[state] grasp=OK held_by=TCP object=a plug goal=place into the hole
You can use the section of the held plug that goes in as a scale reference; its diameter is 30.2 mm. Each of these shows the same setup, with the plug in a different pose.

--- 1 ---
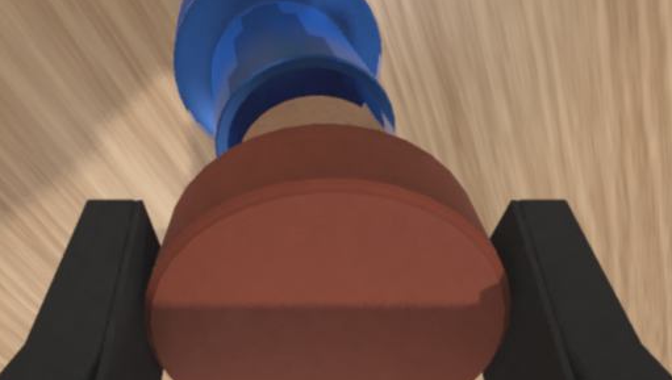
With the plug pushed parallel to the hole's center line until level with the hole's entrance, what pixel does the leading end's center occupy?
(306, 144)

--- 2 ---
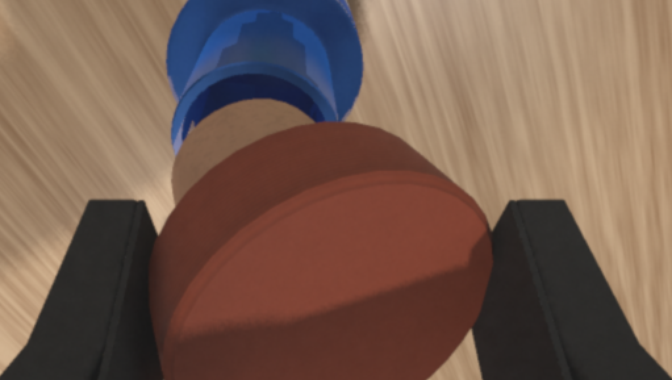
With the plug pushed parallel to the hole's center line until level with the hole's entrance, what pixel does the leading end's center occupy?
(257, 127)

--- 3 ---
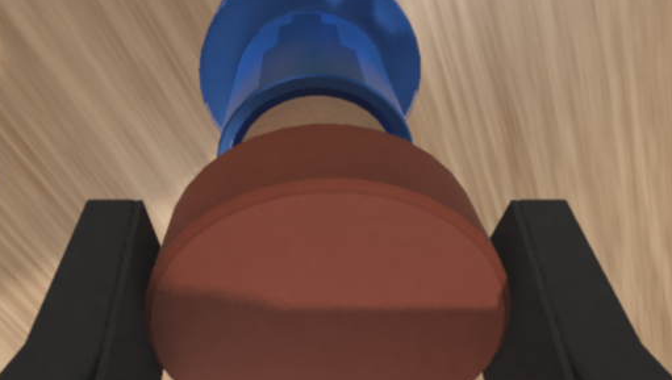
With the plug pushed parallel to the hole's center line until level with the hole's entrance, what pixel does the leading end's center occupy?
(315, 168)

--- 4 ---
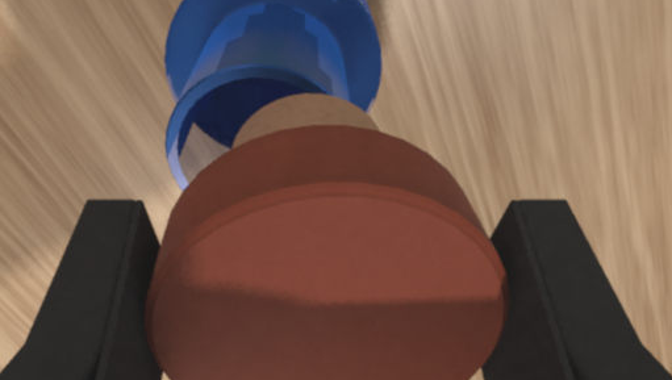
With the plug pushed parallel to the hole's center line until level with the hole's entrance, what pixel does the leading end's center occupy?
(308, 155)
